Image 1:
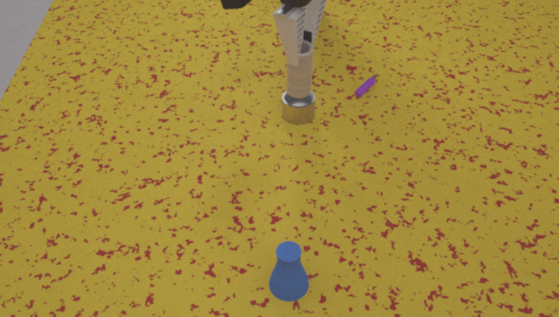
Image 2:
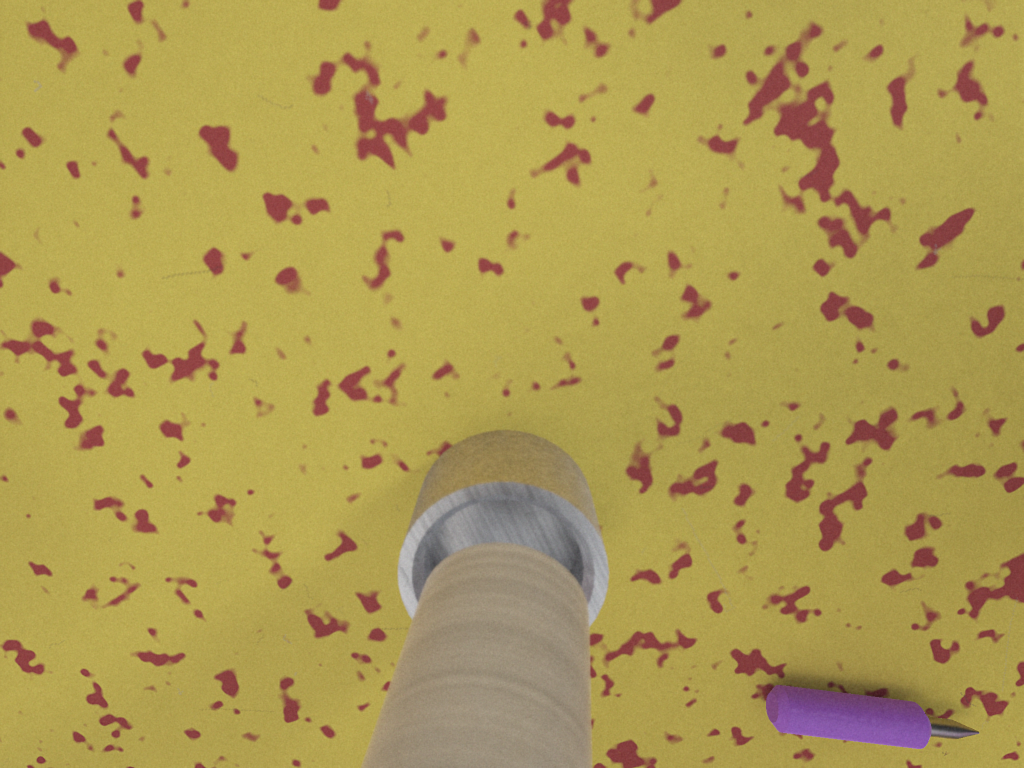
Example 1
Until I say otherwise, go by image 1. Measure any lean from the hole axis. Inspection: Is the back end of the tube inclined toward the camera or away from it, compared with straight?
The back end is inclined 7° toward the camera.

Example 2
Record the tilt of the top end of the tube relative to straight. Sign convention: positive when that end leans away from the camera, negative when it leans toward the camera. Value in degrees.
-7°

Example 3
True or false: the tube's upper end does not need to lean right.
true

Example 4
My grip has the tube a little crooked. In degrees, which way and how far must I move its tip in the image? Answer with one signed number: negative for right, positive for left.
-2°

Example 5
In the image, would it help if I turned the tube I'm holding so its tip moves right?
Yes
